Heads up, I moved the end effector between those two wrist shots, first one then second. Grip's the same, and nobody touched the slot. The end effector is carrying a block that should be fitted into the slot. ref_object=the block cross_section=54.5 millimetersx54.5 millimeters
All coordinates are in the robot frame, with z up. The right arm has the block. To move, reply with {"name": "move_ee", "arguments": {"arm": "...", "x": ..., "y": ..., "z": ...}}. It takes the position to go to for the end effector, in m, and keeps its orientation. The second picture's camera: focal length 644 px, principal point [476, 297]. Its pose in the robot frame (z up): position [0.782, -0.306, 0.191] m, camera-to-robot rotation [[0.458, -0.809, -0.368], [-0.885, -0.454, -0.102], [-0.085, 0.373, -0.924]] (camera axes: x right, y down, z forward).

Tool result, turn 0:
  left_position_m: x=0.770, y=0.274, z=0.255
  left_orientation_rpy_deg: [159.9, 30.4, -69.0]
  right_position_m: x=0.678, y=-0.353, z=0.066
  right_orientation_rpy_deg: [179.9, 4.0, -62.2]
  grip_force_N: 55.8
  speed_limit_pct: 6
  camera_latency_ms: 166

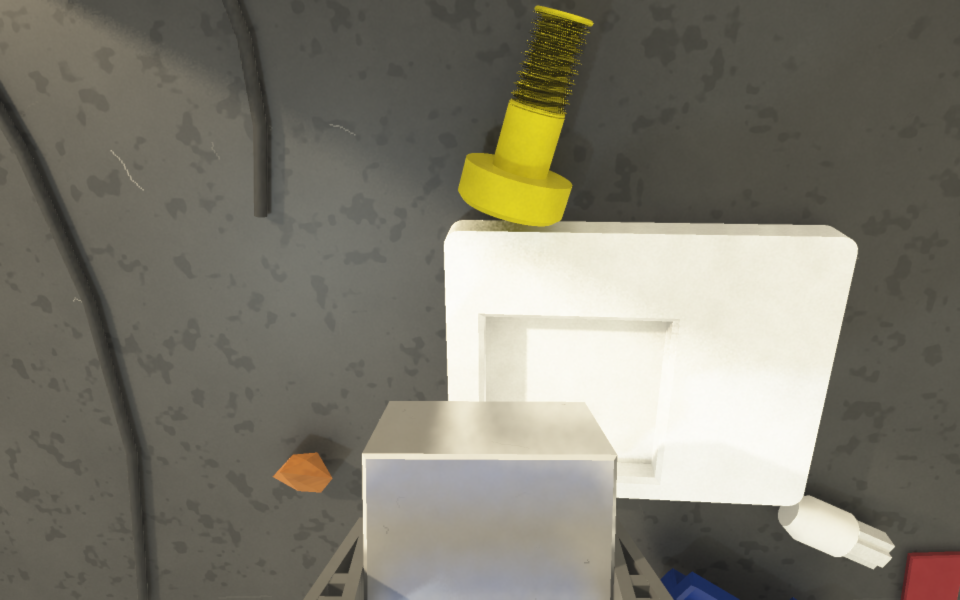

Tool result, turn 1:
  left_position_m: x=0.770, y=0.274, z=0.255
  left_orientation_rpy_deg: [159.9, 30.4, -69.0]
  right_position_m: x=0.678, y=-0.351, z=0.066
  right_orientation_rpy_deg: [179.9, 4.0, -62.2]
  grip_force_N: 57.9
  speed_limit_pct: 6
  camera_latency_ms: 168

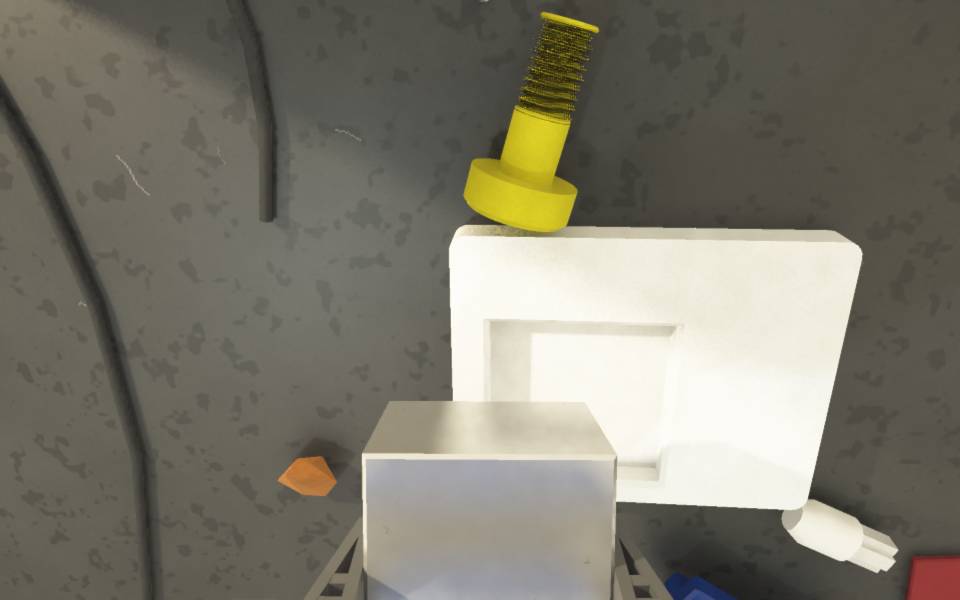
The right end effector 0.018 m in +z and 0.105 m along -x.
{"name": "move_ee", "arguments": {"arm": "right", "x": 0.573, "y": -0.351, "z": 0.084}}
